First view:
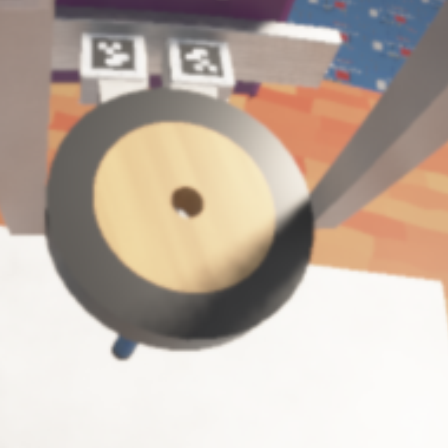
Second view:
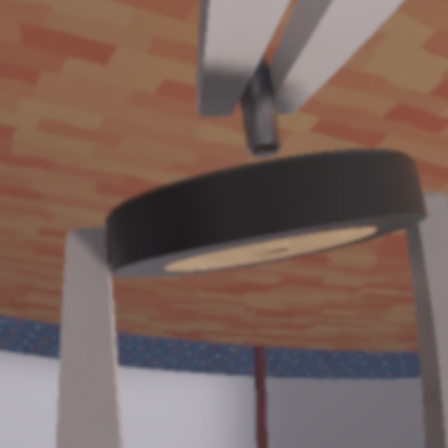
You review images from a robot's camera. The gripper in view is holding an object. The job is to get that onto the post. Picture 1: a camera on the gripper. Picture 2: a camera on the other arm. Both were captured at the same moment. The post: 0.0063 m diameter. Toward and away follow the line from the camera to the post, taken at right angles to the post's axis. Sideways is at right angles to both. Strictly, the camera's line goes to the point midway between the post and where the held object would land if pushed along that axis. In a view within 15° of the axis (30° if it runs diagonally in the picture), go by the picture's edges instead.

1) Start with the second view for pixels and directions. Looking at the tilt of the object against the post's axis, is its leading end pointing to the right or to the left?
Left

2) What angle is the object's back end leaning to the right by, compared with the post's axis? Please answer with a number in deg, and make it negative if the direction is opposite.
2.9

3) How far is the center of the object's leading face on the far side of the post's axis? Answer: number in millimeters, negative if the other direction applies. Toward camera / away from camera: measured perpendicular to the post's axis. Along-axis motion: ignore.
-3

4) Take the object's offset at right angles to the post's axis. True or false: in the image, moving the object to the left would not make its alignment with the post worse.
False

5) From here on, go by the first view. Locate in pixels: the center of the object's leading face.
(174, 223)

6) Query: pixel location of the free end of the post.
(179, 251)

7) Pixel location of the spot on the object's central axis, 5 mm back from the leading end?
(181, 212)

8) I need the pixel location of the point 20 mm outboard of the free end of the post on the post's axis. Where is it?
(202, 210)

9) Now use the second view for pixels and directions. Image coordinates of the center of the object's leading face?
(261, 195)

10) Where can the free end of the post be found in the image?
(265, 154)

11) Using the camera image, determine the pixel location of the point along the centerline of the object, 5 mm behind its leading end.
(266, 225)

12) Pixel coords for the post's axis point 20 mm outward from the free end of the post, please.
(279, 268)

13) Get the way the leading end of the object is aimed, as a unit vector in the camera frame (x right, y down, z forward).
[-0.12, -0.93, 0.34]

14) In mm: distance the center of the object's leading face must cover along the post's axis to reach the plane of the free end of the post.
8 mm

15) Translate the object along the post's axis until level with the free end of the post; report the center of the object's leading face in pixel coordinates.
(255, 151)

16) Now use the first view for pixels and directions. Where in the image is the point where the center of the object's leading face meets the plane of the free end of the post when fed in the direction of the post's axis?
(167, 238)

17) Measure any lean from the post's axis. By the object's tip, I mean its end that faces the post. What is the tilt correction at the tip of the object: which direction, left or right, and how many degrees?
Right, 2.6°

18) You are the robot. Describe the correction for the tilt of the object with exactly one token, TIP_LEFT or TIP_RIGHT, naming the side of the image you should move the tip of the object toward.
TIP_RIGHT
